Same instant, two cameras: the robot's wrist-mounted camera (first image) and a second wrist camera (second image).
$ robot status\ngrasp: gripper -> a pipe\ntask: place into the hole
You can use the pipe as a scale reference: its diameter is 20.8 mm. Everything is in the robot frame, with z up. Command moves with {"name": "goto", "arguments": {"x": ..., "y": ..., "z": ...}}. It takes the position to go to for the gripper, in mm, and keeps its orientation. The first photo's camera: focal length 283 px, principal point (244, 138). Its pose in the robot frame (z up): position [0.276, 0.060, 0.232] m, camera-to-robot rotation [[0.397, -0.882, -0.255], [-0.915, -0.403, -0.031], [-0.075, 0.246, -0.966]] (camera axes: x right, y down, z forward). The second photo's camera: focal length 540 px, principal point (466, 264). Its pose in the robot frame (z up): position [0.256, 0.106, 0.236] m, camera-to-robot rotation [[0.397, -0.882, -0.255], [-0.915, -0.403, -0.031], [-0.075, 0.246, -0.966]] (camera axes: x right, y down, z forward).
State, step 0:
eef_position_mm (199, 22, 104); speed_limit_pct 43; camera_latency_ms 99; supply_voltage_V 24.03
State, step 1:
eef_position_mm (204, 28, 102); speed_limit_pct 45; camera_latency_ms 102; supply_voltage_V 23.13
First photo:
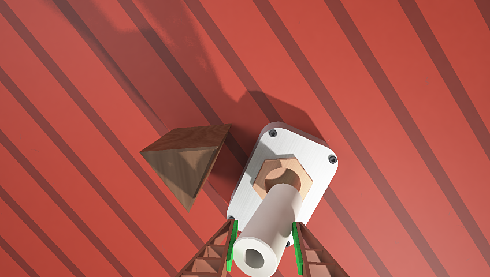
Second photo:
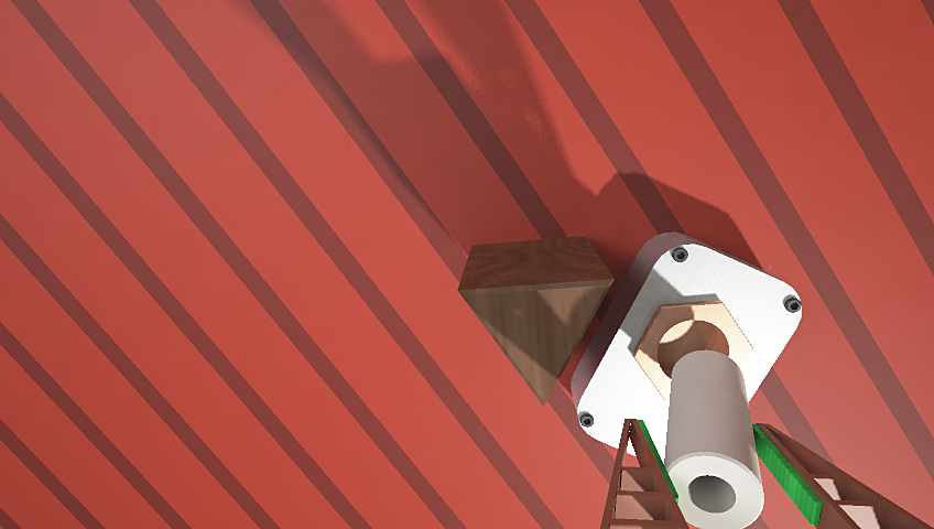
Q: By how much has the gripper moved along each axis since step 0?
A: (5, 6, -2)
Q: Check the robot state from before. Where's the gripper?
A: (204, 28, 102)
